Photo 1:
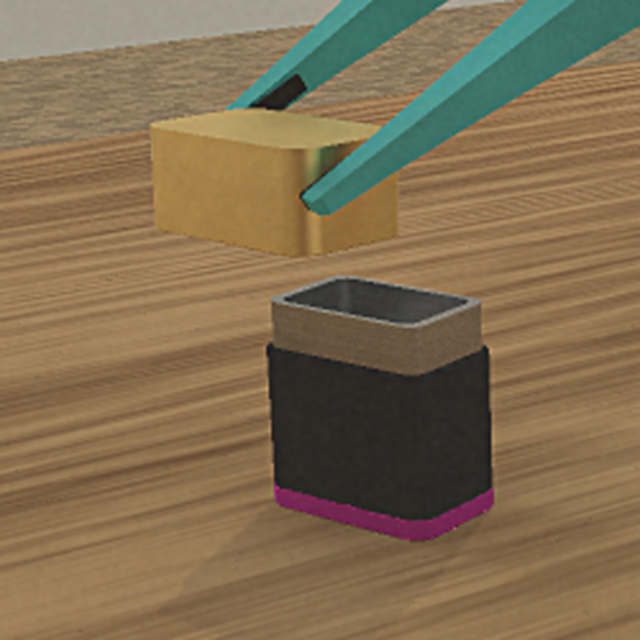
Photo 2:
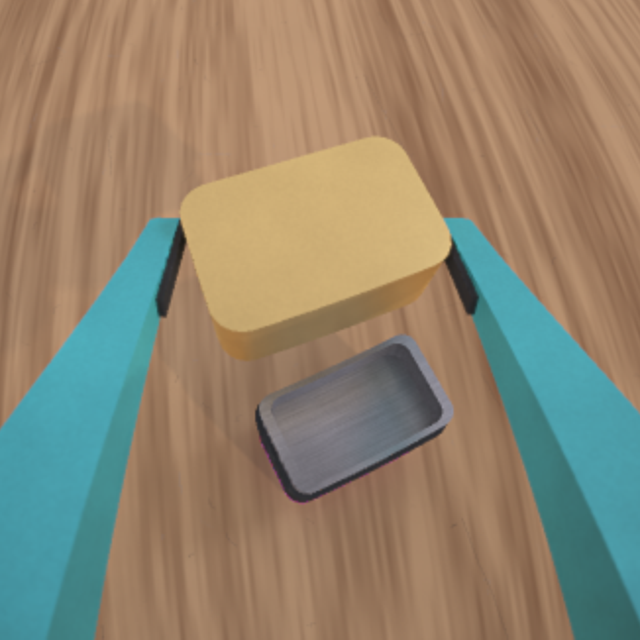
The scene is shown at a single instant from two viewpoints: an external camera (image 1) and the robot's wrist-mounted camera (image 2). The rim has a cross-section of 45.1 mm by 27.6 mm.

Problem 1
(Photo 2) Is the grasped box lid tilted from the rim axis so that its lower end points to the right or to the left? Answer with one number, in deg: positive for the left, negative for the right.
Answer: 1
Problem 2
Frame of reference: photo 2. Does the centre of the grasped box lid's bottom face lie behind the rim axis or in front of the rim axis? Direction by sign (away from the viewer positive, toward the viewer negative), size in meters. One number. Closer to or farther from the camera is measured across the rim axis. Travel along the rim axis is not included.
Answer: 0.0239
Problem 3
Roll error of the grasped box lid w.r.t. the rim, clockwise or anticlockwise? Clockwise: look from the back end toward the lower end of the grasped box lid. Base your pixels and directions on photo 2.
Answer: Clockwise
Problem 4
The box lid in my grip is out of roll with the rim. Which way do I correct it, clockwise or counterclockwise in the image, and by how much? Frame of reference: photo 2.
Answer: Counterclockwise, by 5°.
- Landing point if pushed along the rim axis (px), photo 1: x=281, y=333
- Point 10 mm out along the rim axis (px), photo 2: x=363, y=403
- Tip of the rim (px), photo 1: x=375, y=300
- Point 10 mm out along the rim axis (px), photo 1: x=373, y=258
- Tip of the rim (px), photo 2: x=358, y=411
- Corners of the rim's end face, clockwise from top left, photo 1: x=263, y=300, x=339, y=273, x=488, y=300, x=414, y=329
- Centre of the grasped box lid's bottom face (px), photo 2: x=309, y=269
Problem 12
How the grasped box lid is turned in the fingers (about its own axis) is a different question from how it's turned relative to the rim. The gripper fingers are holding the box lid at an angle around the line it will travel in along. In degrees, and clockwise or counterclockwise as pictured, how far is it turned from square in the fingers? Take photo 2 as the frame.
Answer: 20 degrees, counterclockwise
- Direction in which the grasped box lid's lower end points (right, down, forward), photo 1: [0.00, 0.95, 0.31]
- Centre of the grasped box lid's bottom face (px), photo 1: x=275, y=230
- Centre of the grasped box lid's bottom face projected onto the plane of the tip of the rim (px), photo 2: x=305, y=306
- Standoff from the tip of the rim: 0.0234 m
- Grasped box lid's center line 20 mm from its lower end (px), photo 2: x=315, y=230
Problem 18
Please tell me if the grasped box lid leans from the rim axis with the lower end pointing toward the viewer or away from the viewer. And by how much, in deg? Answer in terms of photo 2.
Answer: Away, 1°
